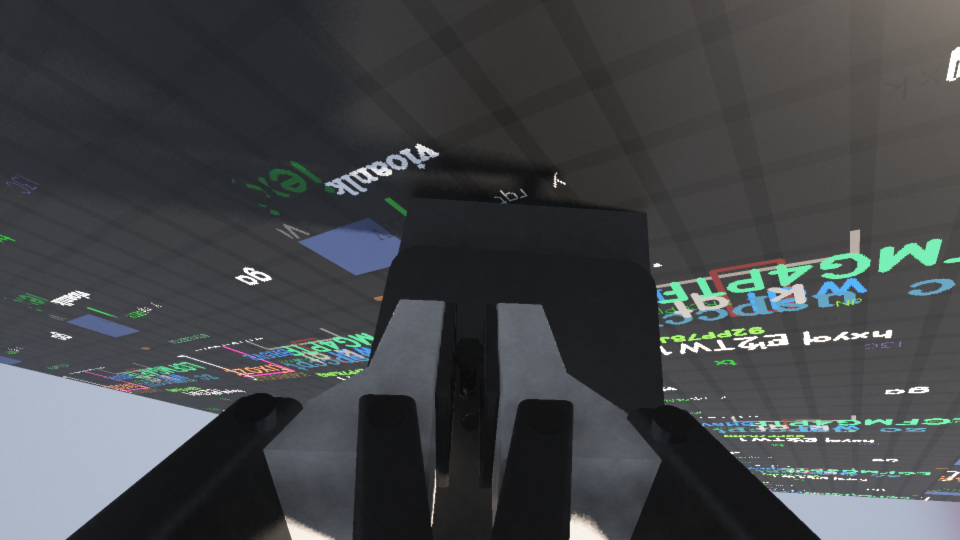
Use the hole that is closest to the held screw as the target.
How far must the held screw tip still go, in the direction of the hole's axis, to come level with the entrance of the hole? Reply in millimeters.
Can't tell exactly from nearly end-on: about 0 to 5 mm. A look from the side would help.
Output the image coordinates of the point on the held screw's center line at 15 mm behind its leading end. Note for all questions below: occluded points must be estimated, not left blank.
(468,361)
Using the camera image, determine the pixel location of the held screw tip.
(467,392)
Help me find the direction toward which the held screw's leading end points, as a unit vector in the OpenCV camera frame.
[-0.05, 0.57, 0.82]
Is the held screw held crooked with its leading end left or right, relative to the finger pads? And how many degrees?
0 degrees
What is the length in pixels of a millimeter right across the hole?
5.2
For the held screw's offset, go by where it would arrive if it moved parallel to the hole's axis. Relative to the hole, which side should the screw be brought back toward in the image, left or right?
Right
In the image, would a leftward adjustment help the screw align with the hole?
No
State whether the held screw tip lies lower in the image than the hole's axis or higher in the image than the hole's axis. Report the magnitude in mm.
Higher, 5.3 mm
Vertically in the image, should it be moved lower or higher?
Lower
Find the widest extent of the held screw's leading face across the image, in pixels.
15 px
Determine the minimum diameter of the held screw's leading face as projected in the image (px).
15 px
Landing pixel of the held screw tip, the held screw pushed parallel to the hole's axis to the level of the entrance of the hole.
(467,393)
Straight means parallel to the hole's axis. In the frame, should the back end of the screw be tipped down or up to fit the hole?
down
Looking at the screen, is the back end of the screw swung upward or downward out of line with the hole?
upward
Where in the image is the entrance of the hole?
(471,421)
